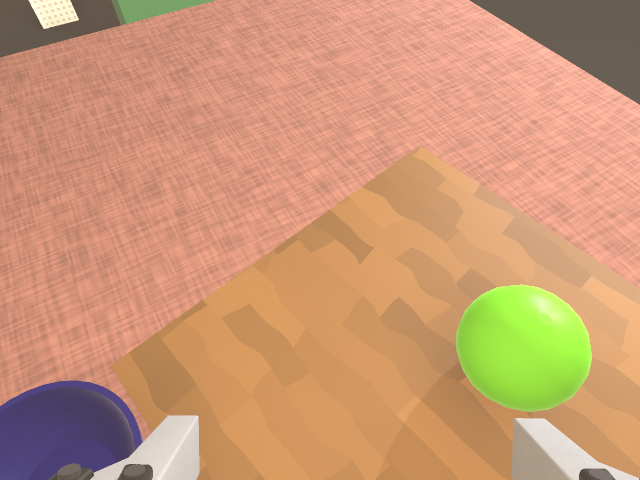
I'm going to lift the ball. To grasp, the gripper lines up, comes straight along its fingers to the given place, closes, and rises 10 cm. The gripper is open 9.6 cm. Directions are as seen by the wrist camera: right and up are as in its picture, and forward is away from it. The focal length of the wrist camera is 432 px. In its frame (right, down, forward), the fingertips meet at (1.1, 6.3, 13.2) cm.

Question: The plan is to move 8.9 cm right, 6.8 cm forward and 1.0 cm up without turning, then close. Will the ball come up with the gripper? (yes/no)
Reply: yes

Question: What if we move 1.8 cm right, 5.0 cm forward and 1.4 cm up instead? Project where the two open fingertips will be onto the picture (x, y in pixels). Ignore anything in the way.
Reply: (273, 356) and (501, 357)

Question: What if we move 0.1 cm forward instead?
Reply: (199, 444) and (511, 447)

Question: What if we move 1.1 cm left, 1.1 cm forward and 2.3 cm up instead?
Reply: (176, 361) and (466, 363)
